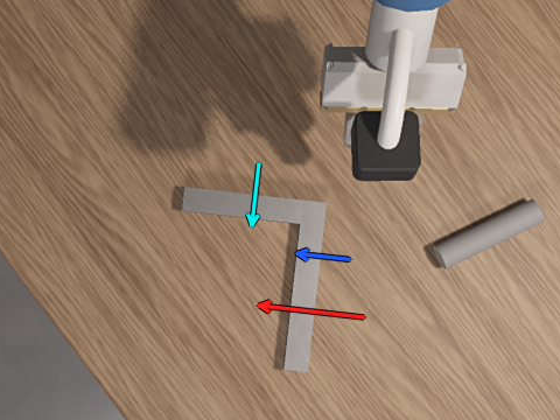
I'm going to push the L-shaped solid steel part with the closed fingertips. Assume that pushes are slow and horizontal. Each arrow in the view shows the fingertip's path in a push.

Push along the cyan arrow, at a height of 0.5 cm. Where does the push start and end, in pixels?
From (258, 164) to (252, 224)

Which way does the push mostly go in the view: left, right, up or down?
down

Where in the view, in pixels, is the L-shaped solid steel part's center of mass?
(278, 252)

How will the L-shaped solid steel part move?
It slides, and turns counterclockwise by about 10° (seen from above).
